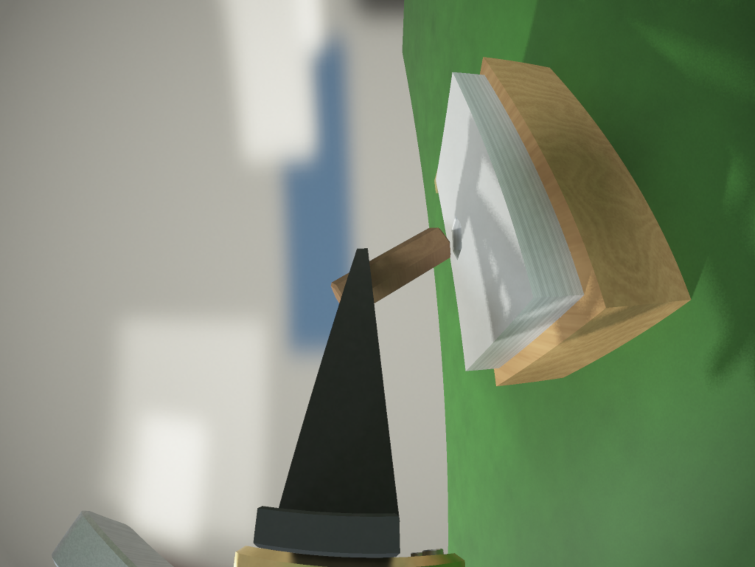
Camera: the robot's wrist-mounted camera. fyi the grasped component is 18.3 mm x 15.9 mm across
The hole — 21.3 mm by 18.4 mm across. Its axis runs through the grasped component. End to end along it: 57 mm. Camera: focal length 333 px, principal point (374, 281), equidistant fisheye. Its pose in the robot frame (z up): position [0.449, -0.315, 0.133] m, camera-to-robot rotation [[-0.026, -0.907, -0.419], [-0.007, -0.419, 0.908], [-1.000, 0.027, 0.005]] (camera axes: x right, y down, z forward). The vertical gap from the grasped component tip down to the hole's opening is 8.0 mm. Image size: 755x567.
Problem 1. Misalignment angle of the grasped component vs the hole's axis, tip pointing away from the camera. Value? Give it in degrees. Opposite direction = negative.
+19

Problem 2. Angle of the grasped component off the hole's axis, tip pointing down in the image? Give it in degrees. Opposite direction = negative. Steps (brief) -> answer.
Tip at (441, 241)
50 mm back along its center line: (353, 292)
If it were straight, that would be at (338, 243)
The difference has a component of 46.6 px down in the image
At about 2.15 px/mm, that's 46.6 / 2.15 = 21.7 mm
Its back end leans asin(21.7 / 50) = 26° that way, so its tip points up in the image
Answer: -26

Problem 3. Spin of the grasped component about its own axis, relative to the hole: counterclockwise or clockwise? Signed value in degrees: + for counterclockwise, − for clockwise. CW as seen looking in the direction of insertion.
+19

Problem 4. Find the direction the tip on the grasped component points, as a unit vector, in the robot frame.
[0.32, 0.42, -0.85]

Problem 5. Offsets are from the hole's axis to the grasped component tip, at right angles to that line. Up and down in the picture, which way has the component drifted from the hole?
Down

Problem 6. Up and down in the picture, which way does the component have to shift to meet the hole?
Up

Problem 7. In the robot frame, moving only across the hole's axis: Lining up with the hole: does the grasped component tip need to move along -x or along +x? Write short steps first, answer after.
Move down in the image ≈ -1.6 mm, along [-0.95, -0.31, 0.00]
Move farther from the camera ≈ 1.1 mm, along [-0.31, 0.95, 0.00]
x: -1.6 × -0.95 + 1.1 × -0.31 = 1.2 mm
Answer: +x

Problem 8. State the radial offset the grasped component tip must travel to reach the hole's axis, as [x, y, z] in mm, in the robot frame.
[1.2, 1.6, 0.0]

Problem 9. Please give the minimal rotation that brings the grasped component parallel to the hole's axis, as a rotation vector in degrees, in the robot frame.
[-25, 19, 0]

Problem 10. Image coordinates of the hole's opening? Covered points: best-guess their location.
(456, 237)

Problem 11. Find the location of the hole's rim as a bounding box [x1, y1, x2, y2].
[452, 217, 461, 258]

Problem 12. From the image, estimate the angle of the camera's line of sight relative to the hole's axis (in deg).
76°

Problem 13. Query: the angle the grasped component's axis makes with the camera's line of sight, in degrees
63°

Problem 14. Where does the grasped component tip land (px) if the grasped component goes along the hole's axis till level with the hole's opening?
(457, 241)
